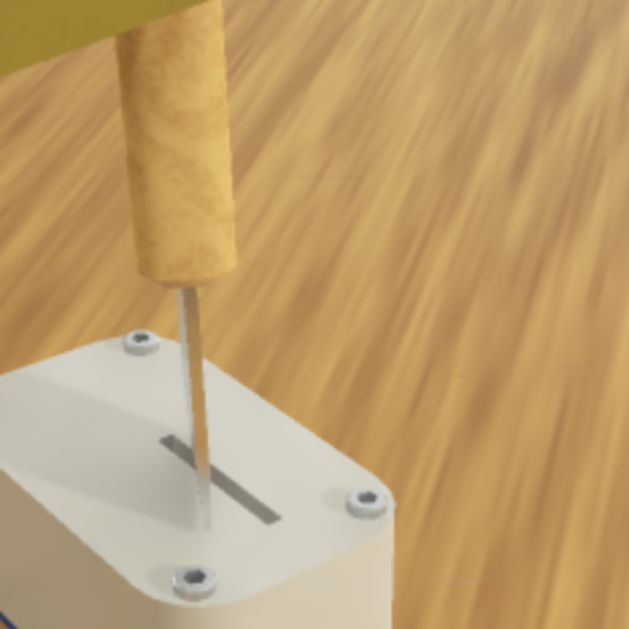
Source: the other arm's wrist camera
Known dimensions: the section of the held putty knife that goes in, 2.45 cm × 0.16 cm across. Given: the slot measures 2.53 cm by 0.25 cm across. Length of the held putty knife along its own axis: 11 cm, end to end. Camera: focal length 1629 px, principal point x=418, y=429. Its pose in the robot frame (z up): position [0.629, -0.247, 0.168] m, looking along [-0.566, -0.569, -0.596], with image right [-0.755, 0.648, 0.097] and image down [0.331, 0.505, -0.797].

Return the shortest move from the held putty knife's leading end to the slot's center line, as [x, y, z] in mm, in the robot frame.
[-2.7, 0.1, 0.0]

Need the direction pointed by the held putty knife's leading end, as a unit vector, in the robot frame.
[0.00, 0.14, -0.99]

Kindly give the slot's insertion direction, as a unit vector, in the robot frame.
[0.00, 0.10, -0.99]

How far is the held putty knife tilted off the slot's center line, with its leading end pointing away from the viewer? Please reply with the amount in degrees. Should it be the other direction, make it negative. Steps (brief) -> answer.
Leading end at x=200, y=481
50 mm back along its center line: x=172, y=115
If it were straight, that would be at x=182, y=120
The difference has a component of 5.0 px away from the viewer
At about 3.28 px/mm, that's 5.0 / 3.28 = 1.5 mm
Its back end leans asin(1.5 / 50) = 2° that way, so its leading end points toward the viewer
Answer: -2

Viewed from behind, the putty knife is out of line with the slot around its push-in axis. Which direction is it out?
Clockwise

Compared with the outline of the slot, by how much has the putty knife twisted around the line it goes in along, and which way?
Clockwise, 30°.

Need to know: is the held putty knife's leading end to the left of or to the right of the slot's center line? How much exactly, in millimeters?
2.3 mm left

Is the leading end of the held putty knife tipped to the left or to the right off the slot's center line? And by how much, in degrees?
1 degree right

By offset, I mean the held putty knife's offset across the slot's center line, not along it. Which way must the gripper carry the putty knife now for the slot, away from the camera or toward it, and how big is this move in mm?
Away from the camera, 1.5 mm.

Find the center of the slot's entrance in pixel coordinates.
x=218, y=478

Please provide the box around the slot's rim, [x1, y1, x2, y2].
[156, 434, 283, 525]

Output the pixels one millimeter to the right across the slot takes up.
7.6

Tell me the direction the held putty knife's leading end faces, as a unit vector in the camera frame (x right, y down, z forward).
[-0.01, 0.86, 0.51]

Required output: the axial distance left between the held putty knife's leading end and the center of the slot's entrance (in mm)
0.5

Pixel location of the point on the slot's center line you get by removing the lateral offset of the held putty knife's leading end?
x=217, y=474

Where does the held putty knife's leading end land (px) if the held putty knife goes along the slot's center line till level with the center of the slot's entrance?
x=200, y=485

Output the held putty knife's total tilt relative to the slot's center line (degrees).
2
